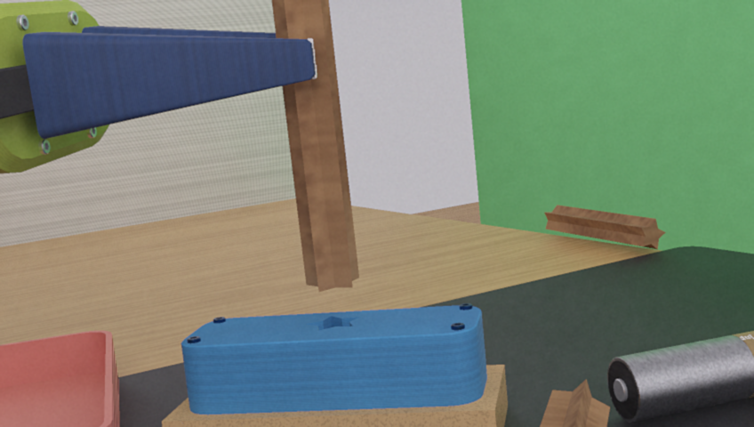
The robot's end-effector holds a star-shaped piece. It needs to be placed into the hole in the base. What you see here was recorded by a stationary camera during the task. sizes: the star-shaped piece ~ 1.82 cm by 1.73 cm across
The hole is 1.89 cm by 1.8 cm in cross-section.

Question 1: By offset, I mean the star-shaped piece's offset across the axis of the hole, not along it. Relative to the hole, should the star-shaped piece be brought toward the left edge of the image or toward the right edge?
It should be brought toward the left edge.
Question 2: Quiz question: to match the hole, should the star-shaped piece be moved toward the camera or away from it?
Toward it
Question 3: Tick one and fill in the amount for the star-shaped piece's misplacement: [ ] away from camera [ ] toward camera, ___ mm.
Away from camera, 5.3 mm
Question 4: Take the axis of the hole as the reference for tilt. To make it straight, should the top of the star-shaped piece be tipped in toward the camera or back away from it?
It should be tipped 4 degrees back away from the camera.
